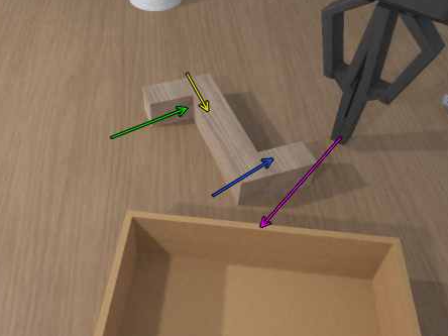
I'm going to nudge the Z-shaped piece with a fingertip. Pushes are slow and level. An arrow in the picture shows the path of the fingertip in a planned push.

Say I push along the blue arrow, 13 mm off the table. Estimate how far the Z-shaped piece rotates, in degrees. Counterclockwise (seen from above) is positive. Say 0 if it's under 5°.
28

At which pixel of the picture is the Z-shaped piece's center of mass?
(222, 133)

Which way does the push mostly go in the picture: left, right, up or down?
right

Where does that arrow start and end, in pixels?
From (213, 195) to (271, 159)
